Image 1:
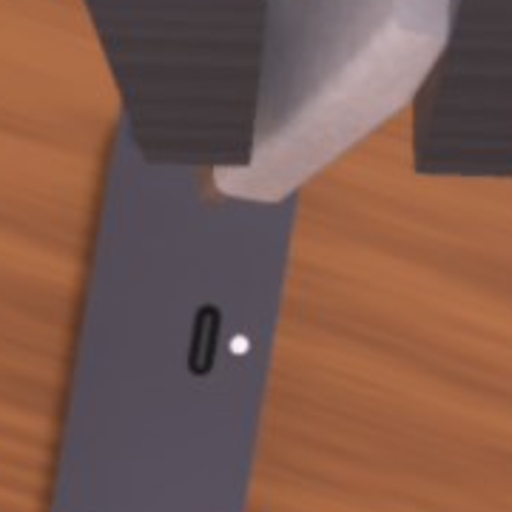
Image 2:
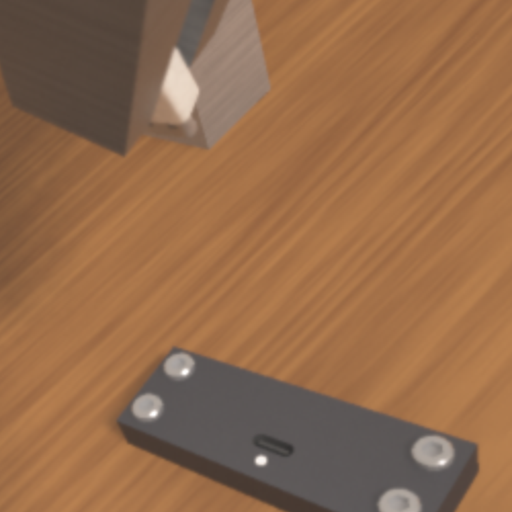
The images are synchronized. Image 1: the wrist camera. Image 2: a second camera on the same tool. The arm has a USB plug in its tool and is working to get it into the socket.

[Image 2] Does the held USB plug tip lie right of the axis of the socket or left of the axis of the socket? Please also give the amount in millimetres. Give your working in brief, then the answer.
Tip at (171, 129), socket at (272, 445)
Gap along the axis ≈ 79.5 mm
Pushed straight in, it lands at (270, 443)
Its miss has a component of 1.7 px left
Scale that way ≈ 5.11 px/mm
Offset = 1.7 / 5.11 = 0.3 mm
Final answer: left, 0.3 mm
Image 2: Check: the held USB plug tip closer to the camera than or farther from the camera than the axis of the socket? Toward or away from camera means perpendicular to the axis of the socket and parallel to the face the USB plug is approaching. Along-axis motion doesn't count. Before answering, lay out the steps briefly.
Tip at (171, 129), socket at (272, 445)
Gap along the axis ≈ 79.5 mm
Pushed straight in, it lands at (270, 443)
Its miss has a component of 2.4 px farther from the camera
Scale that way ≈ 3.97 px/mm
Offset = 2.4 / 3.97 = 0.6 mm
Final answer: farther
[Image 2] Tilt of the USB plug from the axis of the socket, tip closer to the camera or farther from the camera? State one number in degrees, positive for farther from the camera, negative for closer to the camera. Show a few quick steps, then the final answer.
If it were straight, the USB plug would be seen about 57° from end-on
It's seen about 37° from end-on
Its rear end leans 57 - 37 = 20° closer to the camera, so its tip points farther from the camera
Final answer: +20
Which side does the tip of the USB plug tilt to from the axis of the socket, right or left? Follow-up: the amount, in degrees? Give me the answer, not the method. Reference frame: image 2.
right, 9 degrees
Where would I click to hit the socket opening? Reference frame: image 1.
(204, 340)
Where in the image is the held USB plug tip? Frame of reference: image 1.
(212, 155)
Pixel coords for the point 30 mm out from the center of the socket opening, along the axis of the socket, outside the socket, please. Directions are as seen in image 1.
(207, 287)
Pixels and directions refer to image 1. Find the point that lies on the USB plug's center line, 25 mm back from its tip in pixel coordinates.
(368, 14)
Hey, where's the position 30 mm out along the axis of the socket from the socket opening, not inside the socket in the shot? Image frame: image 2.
(243, 350)
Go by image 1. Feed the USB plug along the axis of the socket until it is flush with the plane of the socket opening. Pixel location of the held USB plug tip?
(201, 345)
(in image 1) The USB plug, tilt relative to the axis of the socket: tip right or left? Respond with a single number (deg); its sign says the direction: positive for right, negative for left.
-22
